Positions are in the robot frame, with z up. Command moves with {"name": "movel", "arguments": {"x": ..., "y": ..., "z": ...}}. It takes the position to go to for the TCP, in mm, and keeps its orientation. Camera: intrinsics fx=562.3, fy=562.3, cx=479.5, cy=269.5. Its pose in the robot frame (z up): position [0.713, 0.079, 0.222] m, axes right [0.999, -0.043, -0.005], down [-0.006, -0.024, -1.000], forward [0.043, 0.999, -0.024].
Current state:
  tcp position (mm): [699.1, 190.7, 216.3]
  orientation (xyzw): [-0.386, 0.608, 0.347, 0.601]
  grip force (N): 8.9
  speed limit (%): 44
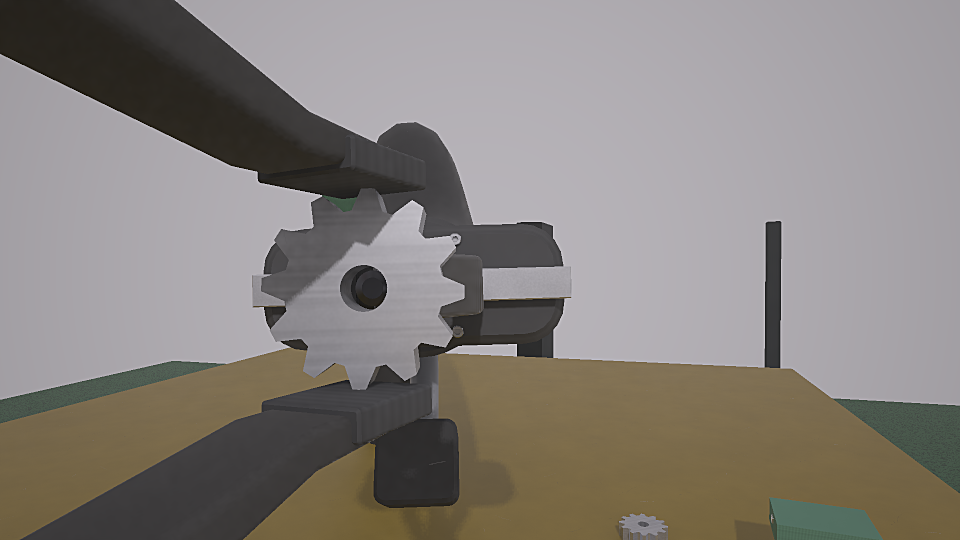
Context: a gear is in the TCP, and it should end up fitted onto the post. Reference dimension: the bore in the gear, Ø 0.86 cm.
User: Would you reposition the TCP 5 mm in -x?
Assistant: {"name": "movel", "arguments": {"x": 694.1, "y": 190.7, "z": 216.3}}
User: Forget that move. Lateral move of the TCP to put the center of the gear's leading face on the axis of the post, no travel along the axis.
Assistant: {"name": "movel", "arguments": {"x": 699.1, "y": 190.7, "z": 216.3}}
